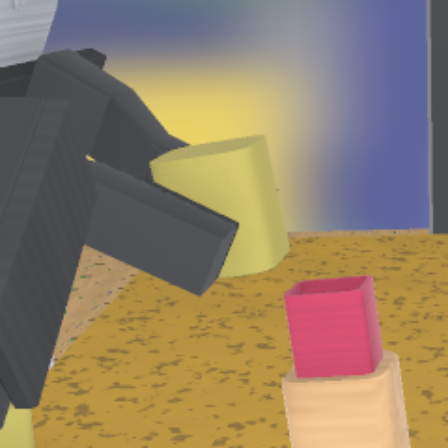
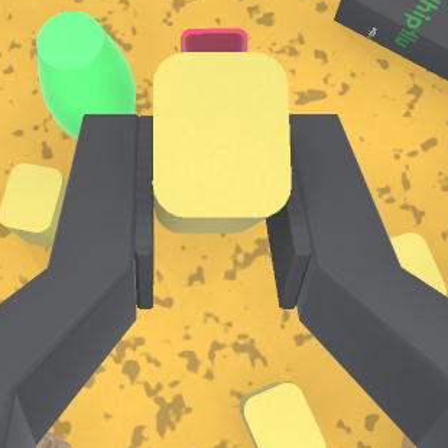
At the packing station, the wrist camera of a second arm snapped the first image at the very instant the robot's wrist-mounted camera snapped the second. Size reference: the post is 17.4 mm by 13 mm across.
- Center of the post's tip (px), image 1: (328, 285)
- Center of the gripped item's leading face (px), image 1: (235, 265)
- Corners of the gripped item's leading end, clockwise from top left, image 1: (172, 285), (201, 258), (294, 246), (272, 272)
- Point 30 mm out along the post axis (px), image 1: (308, 146)
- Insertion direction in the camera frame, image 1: [0.13, 0.98, 0.17]
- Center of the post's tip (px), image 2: (213, 70)
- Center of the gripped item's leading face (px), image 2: (206, 169)
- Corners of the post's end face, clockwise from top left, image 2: (180, 28), (247, 28), (248, 114), (179, 114)
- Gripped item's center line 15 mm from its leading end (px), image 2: (213, 151)
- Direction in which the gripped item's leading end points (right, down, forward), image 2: [0.00, 0.15, 0.99]
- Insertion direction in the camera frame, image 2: [0.07, 0.19, 0.98]
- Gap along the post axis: 6 mm
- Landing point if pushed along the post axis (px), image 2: (205, 176)
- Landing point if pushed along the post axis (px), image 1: (239, 291)

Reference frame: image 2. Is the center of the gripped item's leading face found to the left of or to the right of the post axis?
Left

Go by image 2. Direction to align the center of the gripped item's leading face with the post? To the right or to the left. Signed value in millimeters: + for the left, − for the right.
-1

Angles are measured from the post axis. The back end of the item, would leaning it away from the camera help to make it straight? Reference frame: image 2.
Yes

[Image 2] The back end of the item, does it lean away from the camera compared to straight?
No

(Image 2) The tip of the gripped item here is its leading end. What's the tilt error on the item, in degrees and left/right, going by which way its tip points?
4.3° left

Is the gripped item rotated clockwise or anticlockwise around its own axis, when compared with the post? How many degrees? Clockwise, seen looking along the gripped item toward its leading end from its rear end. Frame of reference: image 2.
Anticlockwise, 1.2°

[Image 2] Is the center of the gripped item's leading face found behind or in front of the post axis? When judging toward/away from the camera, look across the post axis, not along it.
In front

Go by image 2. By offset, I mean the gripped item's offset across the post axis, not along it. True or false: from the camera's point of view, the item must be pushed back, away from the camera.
True

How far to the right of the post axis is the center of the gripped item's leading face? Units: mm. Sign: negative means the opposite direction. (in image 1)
-19
